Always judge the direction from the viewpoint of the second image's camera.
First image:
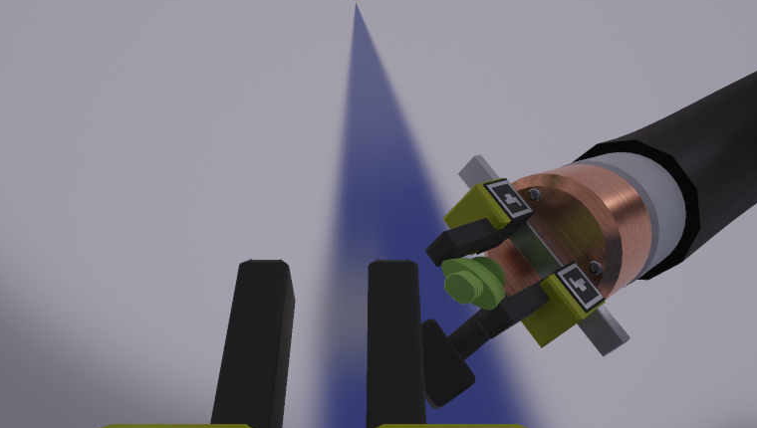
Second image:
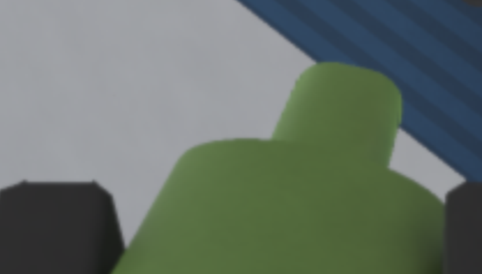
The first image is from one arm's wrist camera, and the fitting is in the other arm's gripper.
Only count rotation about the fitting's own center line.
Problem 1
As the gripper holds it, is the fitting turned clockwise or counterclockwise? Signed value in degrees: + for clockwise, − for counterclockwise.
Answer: 11

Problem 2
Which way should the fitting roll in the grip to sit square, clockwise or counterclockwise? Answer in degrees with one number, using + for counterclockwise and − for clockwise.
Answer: 11
